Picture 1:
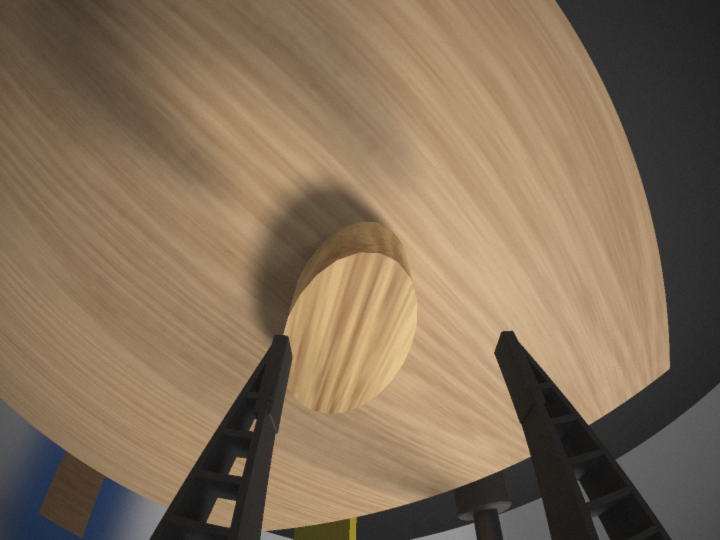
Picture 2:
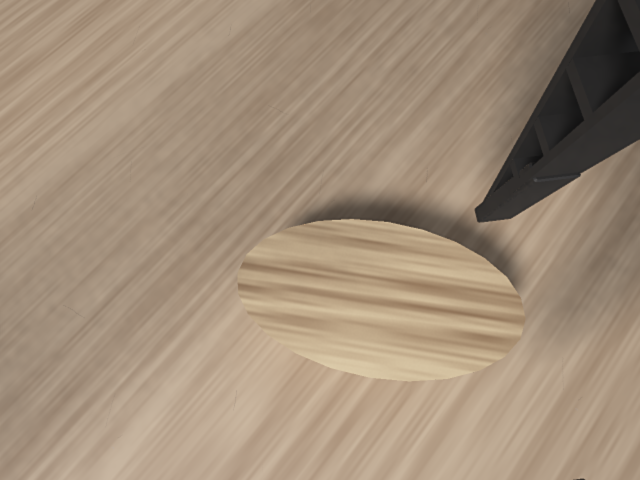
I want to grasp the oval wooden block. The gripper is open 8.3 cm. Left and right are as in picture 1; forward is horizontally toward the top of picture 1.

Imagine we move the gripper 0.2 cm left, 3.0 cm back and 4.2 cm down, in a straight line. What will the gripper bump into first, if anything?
The oval wooden block
